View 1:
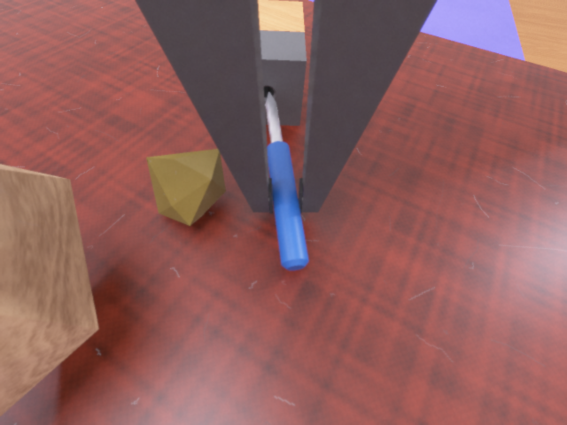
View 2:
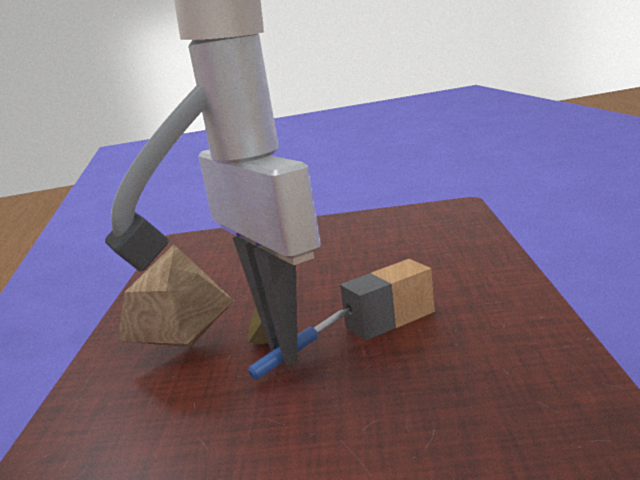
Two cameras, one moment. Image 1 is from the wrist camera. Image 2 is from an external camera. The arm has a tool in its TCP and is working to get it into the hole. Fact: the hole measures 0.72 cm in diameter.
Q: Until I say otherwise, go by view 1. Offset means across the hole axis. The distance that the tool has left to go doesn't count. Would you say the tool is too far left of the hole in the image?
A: No
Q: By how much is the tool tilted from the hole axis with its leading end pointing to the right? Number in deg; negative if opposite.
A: -9
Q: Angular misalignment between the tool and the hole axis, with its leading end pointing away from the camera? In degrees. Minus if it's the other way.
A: -7
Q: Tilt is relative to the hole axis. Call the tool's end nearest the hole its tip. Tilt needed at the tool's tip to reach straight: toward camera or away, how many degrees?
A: Away, 7°
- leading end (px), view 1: [269, 92]
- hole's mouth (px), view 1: [267, 93]
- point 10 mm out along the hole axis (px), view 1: [266, 104]
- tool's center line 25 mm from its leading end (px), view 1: [274, 127]
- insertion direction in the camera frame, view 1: [0.01, -0.83, 0.56]
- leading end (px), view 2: [349, 308]
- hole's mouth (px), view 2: [349, 308]
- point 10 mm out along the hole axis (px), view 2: [338, 313]
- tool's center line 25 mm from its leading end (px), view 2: [326, 324]
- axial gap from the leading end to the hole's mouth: 0.0 cm
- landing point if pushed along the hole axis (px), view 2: [349, 308]
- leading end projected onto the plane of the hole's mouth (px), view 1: [269, 92]
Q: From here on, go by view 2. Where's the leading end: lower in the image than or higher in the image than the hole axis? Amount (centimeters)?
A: 0.0 cm
